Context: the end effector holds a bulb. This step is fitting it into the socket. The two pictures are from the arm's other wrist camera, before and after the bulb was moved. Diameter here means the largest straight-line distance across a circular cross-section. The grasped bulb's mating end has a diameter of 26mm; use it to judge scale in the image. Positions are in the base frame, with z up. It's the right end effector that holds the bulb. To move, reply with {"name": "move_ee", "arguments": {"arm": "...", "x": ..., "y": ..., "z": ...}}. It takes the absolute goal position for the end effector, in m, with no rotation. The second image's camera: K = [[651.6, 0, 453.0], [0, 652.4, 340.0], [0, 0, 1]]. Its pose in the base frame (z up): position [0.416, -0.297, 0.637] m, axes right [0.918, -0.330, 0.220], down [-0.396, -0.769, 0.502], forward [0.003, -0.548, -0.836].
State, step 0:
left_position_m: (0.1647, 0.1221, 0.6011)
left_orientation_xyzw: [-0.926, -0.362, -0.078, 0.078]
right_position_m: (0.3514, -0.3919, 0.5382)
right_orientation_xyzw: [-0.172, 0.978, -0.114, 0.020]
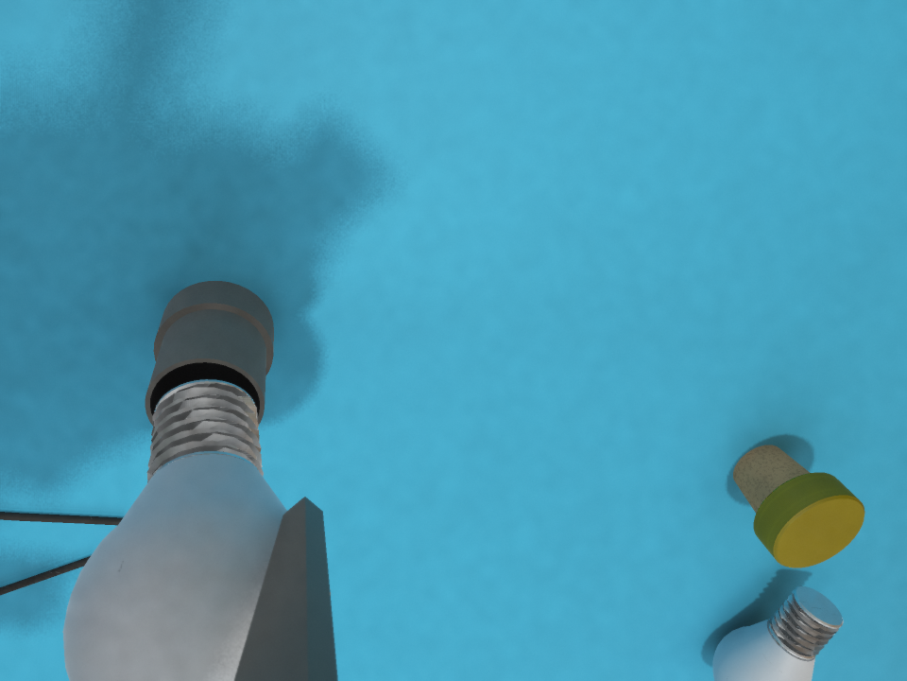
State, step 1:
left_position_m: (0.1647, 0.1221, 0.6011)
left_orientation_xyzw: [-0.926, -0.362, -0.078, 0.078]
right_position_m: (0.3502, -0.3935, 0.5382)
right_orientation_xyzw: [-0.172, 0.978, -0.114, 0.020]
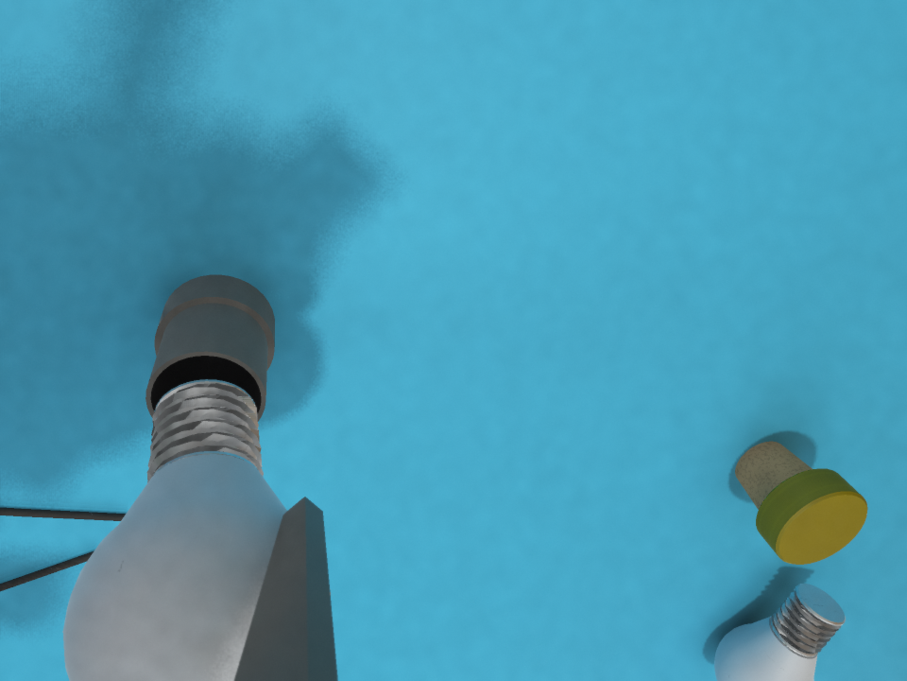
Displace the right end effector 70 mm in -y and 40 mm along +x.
{"name": "move_ee", "arguments": {"arm": "right", "x": 0.3902, "y": -0.4635, "z": 0.5382}}

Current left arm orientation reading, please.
[-0.926, -0.362, -0.078, 0.078]
